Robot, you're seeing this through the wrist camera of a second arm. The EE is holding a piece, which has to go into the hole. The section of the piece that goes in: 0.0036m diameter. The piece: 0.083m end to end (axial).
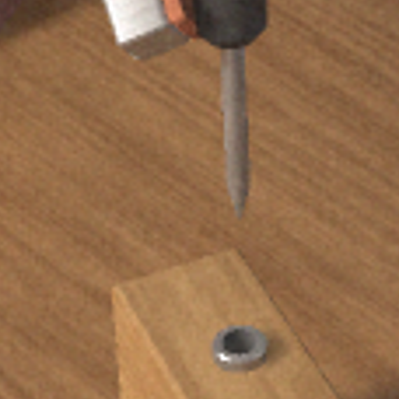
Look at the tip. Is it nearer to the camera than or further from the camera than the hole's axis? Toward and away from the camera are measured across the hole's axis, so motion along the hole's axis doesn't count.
Further
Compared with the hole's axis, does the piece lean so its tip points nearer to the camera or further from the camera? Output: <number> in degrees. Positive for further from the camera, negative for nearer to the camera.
-11
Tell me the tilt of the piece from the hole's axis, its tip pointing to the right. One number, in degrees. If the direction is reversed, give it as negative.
1
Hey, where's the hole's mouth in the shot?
(239, 341)
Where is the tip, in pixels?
(240, 217)
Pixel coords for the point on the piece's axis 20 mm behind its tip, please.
(234, 96)
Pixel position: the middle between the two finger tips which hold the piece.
(248, 6)
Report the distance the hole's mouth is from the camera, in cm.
32.6 cm
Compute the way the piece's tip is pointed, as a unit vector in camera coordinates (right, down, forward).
[0.08, 0.76, 0.65]
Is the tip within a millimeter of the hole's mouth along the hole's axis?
No
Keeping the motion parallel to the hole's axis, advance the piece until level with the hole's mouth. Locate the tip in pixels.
(241, 271)
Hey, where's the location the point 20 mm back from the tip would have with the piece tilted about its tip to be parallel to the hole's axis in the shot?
(237, 110)
